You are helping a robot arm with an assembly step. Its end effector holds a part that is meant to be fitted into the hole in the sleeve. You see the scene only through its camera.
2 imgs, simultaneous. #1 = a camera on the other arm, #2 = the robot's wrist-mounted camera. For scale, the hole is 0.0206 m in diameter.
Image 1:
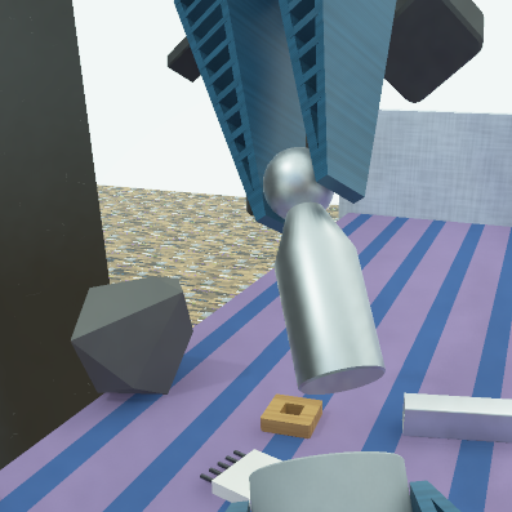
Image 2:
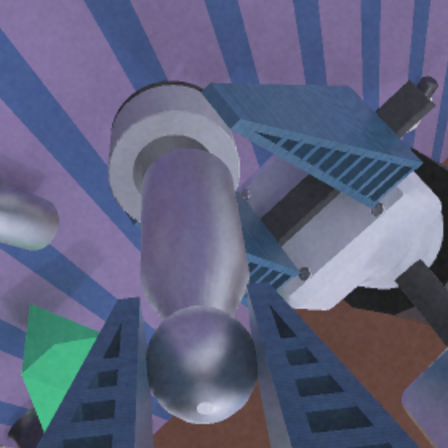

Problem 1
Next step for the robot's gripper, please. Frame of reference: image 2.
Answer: Swing the part's rear end 6° towards the camera, pivoting on its leading end. Move the part 3 mm left and 6 mm away from the camera. Then slide it straight in.

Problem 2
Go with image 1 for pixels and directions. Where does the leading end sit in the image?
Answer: (342, 382)

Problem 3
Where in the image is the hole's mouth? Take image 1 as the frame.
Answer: (326, 468)

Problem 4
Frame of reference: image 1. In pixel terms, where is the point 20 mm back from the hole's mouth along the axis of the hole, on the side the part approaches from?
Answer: (316, 379)

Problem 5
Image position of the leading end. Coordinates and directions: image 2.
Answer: (187, 186)

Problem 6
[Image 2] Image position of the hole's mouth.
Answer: (174, 173)

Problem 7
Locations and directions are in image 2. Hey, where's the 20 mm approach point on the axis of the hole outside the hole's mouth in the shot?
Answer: (177, 212)

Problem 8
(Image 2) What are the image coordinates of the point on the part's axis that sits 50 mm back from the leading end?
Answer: (200, 353)

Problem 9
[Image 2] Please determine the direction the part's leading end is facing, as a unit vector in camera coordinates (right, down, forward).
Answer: [-0.01, -0.48, 0.88]

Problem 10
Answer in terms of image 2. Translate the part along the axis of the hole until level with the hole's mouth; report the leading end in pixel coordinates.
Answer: (183, 150)

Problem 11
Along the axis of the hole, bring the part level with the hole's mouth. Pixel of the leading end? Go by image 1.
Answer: (353, 467)

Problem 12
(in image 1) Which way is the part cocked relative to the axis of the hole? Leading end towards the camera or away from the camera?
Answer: Away

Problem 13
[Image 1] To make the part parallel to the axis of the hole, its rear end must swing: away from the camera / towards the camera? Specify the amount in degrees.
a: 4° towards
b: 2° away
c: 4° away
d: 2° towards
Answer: c
